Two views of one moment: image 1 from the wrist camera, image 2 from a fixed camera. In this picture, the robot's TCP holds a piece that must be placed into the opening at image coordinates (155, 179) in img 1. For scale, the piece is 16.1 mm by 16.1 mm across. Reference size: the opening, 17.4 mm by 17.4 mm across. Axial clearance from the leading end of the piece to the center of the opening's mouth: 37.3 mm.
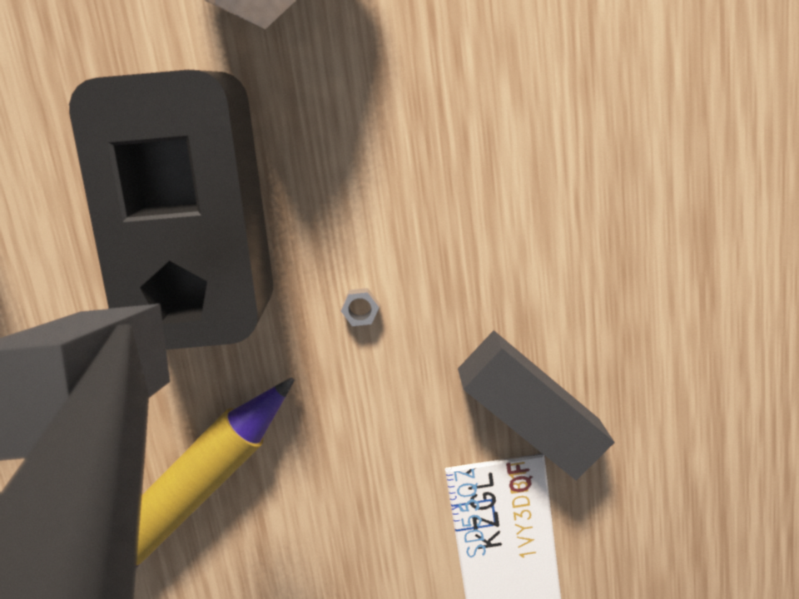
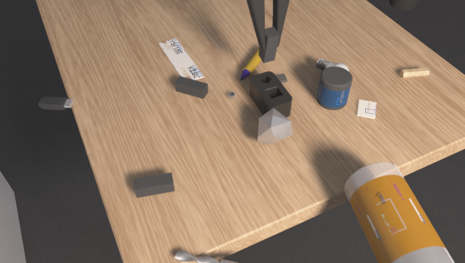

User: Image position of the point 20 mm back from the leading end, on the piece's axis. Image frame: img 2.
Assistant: (268, 46)

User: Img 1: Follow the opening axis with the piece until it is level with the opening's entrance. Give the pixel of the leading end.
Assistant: (174, 296)

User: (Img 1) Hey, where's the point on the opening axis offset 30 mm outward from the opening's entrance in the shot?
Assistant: (112, 197)

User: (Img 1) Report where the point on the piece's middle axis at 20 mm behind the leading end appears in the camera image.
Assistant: (84, 367)

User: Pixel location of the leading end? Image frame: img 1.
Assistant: (125, 346)

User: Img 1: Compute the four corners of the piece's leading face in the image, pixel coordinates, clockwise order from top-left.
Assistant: (80, 311), (159, 303), (170, 381), (91, 389)

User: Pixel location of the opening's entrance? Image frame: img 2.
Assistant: (274, 92)

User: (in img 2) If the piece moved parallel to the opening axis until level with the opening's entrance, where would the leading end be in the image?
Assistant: (265, 79)

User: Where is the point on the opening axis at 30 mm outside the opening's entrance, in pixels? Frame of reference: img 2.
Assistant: (275, 75)

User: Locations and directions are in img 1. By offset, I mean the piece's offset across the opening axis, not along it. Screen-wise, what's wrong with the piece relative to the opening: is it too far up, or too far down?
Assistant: It's too far down on the screen.

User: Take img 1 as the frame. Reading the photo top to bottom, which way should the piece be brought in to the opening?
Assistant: Toward the top

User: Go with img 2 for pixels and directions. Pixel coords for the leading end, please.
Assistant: (266, 57)

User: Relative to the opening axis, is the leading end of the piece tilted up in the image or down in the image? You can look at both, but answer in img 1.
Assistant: down

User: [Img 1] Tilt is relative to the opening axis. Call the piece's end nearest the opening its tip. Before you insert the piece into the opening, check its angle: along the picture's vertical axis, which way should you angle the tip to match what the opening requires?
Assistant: Up

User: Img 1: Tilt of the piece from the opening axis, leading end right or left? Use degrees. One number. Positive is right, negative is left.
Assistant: +1
